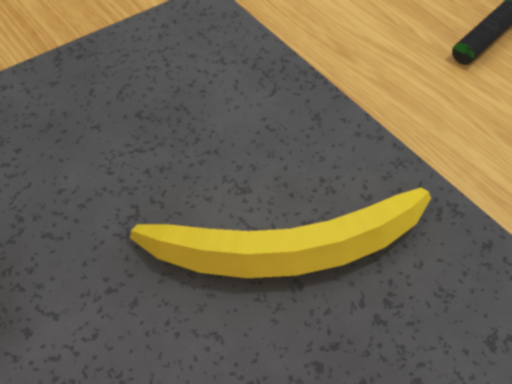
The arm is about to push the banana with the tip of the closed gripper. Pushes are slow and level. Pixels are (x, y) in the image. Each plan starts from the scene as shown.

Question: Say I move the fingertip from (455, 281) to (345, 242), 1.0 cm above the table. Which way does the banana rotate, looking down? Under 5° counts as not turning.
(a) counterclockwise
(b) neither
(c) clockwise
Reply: a

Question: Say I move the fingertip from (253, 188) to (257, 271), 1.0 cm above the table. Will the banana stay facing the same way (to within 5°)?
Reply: No.

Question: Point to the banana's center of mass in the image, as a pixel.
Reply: (289, 241)
